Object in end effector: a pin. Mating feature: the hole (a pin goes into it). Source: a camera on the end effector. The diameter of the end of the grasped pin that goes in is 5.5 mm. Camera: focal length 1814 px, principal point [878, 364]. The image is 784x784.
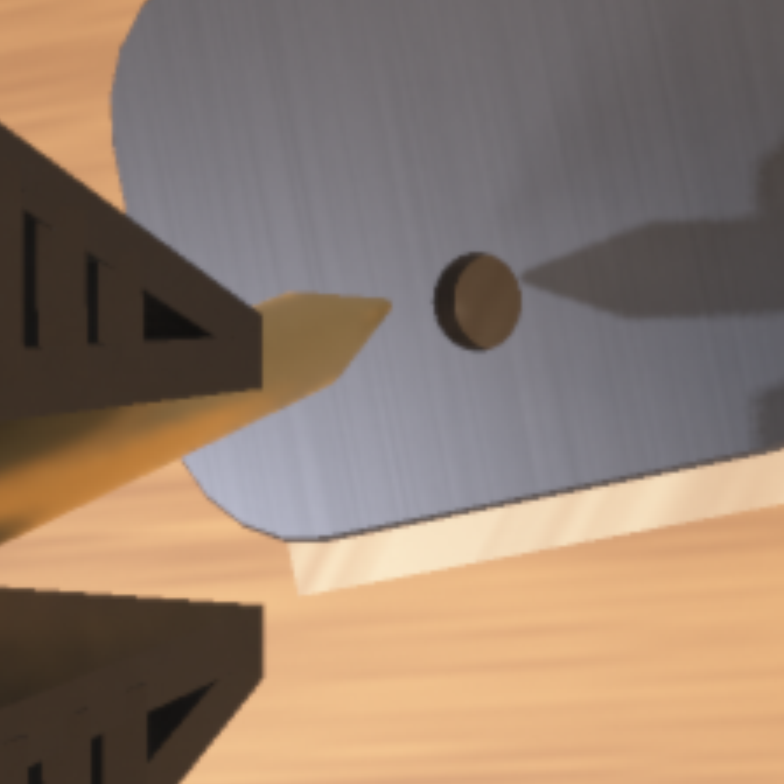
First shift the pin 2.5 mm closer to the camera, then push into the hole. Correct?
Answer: Not yet. Tilt the pin's rear end 13.2° up in the image, pivoting on its tip. Then make that move, and push it straight in.
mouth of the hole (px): [477, 301]
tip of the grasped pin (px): [386, 305]
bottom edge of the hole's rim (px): [477, 351]
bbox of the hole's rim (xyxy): [433, 252, 521, 351]
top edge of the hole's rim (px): [476, 252]
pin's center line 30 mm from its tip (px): [10, 469]
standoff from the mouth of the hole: 6.1 mm
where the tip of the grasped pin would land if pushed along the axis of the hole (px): [441, 304]
